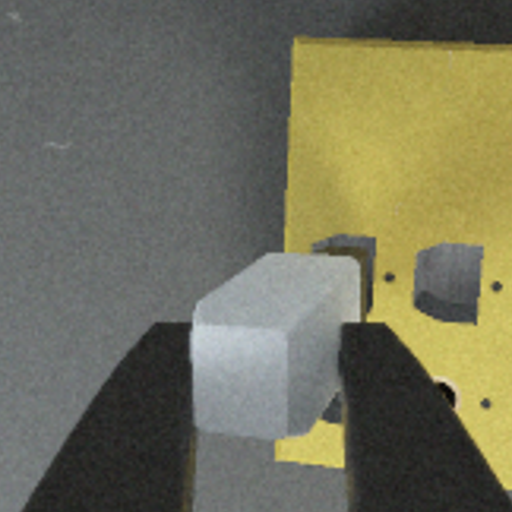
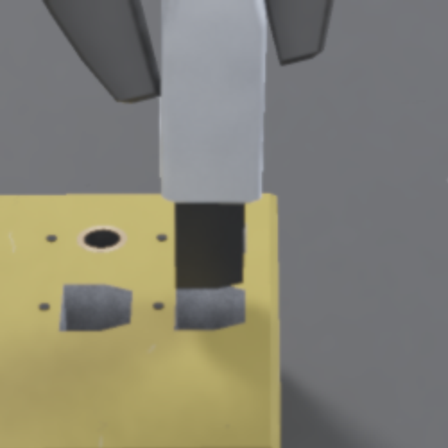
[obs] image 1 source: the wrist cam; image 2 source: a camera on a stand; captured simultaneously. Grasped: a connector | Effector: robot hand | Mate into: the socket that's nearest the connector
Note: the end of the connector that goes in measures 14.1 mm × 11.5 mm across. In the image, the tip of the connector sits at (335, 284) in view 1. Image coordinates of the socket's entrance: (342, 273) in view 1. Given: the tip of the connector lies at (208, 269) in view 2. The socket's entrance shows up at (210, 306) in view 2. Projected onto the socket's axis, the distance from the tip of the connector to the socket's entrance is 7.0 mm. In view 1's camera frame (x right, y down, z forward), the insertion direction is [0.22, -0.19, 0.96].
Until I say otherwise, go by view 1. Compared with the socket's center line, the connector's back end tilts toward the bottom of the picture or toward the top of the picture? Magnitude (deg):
3° down
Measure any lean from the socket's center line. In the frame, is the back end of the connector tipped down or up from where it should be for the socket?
down
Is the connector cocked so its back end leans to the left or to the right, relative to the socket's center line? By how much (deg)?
3° left
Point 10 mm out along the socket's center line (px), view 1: (331, 283)
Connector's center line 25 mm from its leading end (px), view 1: (298, 322)
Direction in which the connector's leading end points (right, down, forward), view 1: [0.27, -0.23, 0.93]
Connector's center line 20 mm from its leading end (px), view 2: (210, 163)
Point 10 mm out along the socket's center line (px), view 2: (208, 256)
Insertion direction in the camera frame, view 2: [-0.03, 0.79, 0.61]
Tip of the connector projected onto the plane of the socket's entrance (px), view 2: (209, 304)
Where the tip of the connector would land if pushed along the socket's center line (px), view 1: (342, 277)
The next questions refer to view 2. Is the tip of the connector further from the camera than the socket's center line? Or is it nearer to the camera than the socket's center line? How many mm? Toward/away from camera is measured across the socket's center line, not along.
1 mm further
